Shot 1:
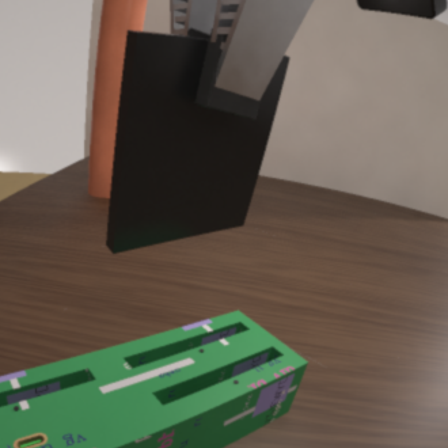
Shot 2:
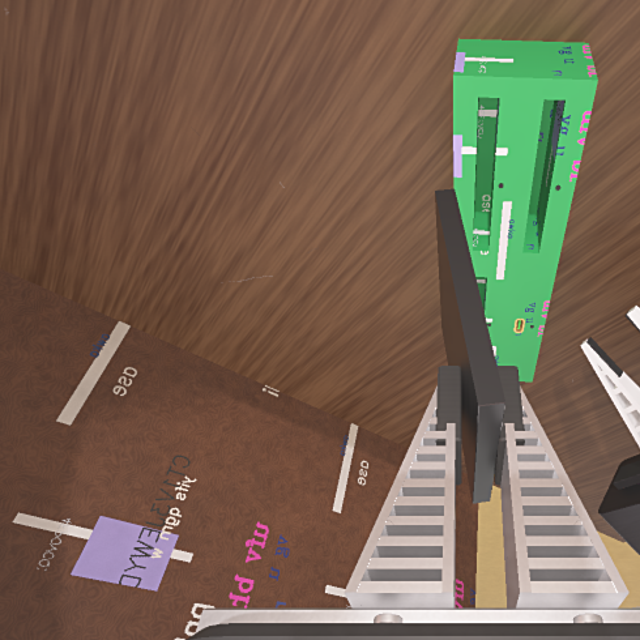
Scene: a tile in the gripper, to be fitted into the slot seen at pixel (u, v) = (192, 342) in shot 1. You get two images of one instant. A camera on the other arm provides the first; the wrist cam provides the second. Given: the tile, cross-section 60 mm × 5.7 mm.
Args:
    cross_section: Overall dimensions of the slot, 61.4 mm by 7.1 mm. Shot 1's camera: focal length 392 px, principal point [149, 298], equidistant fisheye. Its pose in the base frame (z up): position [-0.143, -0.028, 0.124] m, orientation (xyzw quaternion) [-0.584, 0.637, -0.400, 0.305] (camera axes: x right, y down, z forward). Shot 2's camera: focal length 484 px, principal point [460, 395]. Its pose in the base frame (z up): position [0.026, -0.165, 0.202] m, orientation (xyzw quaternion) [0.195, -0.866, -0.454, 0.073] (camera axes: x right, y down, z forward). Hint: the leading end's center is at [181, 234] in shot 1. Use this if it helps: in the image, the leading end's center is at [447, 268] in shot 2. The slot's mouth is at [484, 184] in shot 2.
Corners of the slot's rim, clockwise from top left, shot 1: [122, 357], [240, 321], [250, 329], [131, 368]
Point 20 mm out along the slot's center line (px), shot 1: [199, 301]
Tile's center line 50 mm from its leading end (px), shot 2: [471, 393]
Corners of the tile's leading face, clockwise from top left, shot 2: [434, 190], [454, 188], [456, 325], [441, 327]
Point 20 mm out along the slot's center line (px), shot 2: [483, 216]
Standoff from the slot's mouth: 44 mm
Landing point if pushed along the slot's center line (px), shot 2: [454, 193]
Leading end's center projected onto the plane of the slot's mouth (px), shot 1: [169, 331]
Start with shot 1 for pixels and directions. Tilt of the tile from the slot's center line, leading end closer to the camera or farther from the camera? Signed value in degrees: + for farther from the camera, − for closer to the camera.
11
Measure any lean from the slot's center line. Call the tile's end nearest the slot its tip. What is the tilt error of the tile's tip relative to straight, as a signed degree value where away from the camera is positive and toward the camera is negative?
+11°
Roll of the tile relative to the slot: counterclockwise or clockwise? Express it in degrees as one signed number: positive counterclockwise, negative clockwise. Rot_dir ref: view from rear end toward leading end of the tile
1
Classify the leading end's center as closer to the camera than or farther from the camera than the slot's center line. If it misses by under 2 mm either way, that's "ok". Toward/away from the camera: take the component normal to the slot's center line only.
Farther
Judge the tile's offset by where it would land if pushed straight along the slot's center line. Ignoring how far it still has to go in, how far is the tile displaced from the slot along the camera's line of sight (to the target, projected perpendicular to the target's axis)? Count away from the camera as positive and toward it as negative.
+6 mm
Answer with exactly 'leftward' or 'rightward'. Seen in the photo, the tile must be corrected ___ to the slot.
rightward
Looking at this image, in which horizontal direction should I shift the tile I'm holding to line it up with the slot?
To the right.
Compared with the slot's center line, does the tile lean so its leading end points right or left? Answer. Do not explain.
Left
